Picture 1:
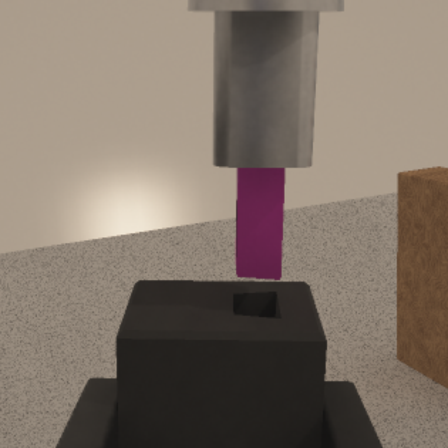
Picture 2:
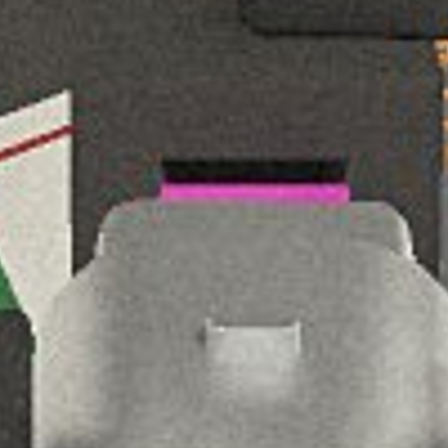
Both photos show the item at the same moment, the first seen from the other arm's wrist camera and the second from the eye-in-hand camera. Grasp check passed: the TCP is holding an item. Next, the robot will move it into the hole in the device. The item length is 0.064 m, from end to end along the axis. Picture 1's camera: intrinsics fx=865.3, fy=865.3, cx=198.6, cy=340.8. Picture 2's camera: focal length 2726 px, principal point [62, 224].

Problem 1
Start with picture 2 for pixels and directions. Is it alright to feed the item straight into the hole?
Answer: Yes. It's lined up and straight, so guide it straight in.
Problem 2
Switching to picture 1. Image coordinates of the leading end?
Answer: [257, 268]
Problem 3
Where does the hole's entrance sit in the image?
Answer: [256, 304]
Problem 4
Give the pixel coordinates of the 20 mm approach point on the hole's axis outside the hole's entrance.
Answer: [260, 154]
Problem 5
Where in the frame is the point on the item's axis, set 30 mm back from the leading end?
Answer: [263, 28]
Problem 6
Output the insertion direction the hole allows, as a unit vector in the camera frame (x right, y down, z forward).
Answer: [0.00, 0.94, 0.35]
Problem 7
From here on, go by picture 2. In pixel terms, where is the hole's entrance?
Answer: [254, 204]
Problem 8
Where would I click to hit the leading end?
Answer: [254, 227]
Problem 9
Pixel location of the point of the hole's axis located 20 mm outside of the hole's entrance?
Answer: [253, 303]
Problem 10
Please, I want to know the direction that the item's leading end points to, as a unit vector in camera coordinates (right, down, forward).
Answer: [0.07, -0.29, 0.96]
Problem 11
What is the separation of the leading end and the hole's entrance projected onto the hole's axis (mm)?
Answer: 5.0 mm
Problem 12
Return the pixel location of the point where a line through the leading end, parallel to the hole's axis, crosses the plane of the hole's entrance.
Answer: [254, 204]
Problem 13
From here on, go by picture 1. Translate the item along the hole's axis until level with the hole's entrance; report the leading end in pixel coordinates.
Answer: [256, 304]
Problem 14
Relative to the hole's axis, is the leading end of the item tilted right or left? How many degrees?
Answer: 0°
